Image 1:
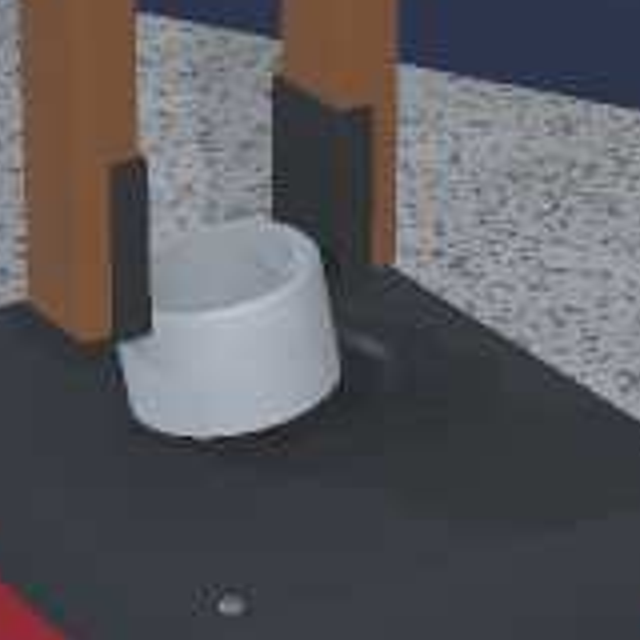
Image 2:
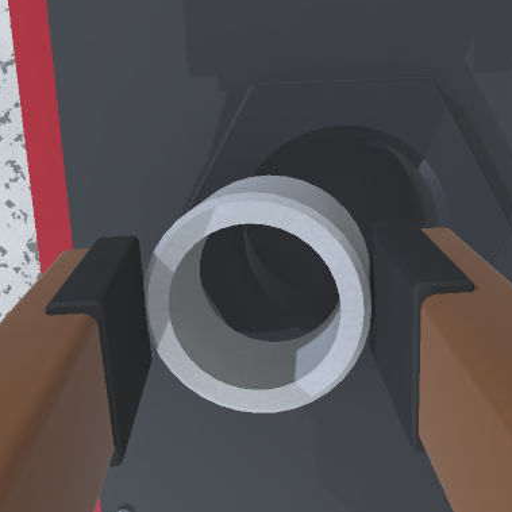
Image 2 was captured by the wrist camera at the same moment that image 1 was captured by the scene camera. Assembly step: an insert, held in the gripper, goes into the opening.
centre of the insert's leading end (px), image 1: [235, 383]
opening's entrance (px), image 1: [285, 370]
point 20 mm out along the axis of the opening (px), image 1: [284, 272]
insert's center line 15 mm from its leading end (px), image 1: [221, 312]
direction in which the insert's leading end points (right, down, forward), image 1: [0.18, 0.89, 0.42]
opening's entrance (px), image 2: [341, 234]
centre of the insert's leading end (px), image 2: [270, 273]
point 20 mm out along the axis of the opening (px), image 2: [356, 260]
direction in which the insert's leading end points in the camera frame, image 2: [0.18, -0.26, 0.95]
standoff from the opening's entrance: 3 mm
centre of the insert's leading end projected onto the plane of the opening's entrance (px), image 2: [270, 268]
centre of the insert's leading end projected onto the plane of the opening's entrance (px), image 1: [235, 400]
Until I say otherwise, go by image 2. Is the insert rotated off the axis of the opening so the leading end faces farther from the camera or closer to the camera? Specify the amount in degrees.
4 degrees farther
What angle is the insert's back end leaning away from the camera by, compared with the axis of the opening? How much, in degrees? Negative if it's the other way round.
-4
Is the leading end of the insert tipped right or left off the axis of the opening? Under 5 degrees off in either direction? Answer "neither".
right
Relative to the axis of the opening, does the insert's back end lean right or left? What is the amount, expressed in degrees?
8 degrees left
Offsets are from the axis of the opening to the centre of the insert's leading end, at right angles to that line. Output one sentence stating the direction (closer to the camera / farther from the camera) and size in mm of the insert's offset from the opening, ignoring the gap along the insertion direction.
The insert is 2 mm farther from the camera.
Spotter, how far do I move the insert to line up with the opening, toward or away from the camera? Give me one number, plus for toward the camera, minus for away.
+2 mm
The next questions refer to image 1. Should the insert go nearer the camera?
No
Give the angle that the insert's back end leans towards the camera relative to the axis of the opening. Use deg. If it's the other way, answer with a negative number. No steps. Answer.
3
